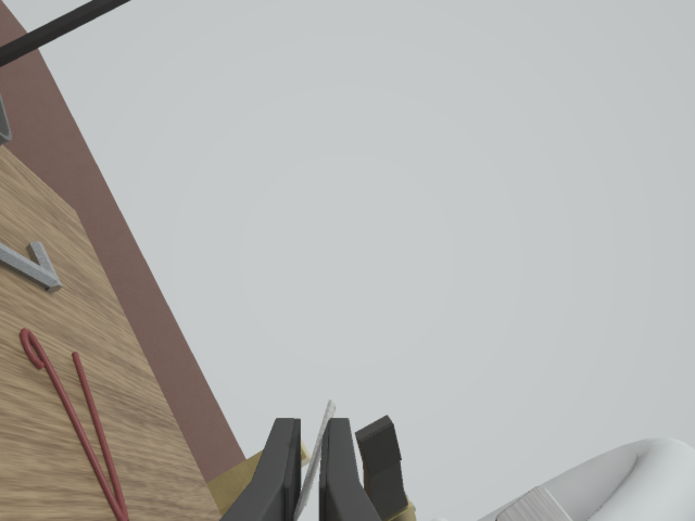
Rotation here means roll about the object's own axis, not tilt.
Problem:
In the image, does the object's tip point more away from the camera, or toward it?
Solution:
away
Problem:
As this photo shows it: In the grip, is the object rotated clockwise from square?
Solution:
yes
